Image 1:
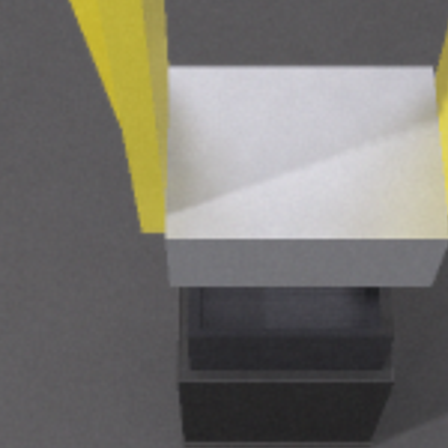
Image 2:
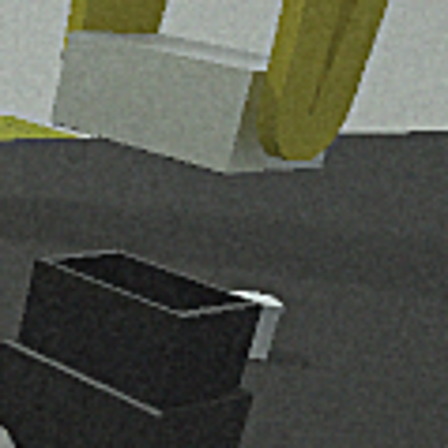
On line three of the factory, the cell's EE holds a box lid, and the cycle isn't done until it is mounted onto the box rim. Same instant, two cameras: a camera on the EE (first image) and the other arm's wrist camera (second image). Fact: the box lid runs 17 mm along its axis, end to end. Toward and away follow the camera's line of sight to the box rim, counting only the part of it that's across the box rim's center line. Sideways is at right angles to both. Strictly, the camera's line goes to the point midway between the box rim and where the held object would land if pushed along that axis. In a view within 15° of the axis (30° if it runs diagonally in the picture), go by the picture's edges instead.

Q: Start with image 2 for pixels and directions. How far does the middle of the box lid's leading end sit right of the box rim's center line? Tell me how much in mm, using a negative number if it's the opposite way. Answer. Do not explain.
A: 0
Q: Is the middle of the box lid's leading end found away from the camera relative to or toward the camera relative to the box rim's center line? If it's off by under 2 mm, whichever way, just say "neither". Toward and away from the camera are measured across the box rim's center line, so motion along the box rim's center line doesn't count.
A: neither
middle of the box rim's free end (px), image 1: [289, 271]
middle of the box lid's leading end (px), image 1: [297, 203]
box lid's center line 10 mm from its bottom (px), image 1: [301, 172]
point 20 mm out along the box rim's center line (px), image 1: [295, 220]
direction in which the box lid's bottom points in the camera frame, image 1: [0.00, 0.47, 0.88]
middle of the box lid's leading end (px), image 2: [181, 145]
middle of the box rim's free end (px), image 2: [146, 280]
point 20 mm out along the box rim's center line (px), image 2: [173, 176]
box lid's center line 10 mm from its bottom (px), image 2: [195, 89]
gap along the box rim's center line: 26 mm
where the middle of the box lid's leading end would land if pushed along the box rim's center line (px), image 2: [146, 280]
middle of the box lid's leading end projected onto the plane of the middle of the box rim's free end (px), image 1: [289, 271]
